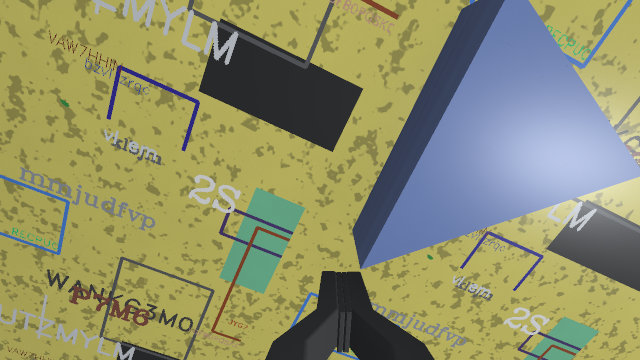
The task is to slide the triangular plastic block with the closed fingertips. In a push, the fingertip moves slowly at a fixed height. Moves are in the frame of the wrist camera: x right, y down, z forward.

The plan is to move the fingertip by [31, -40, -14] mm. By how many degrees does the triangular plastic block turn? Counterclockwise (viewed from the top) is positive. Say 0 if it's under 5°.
-23

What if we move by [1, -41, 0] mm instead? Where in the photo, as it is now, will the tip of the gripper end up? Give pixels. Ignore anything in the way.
[342, 199]

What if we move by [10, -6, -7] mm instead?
[365, 283]

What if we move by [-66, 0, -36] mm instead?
[147, 332]
